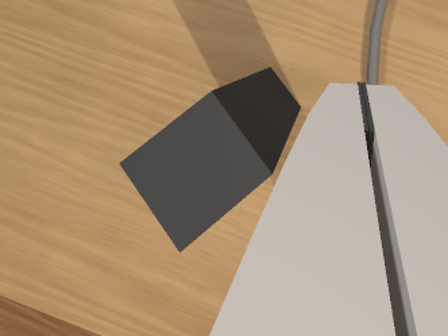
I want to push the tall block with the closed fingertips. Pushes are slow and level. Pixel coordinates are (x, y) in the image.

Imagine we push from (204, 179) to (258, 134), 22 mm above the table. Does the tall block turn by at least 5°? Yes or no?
Yes
